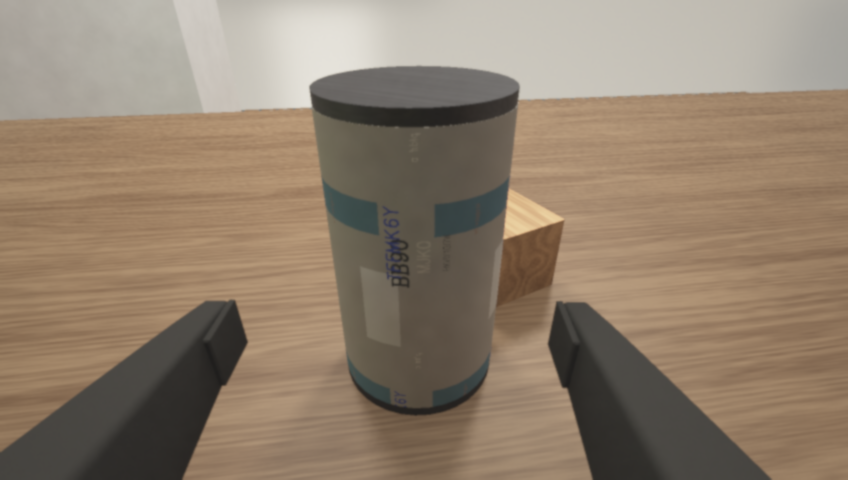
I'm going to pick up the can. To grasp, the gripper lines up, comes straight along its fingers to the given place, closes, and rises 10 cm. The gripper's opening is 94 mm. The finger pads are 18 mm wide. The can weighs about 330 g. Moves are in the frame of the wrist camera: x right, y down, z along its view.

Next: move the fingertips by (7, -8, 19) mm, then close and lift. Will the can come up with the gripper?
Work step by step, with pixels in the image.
Open fingertips: (286, 288) and (554, 289)
Their height above the table: 57 mm
Way in: clear.
The fingers overlap it by 9 mm from their tips.
They meet a corner or a slope.
That's too steep for friction to hold.
Answer: No.
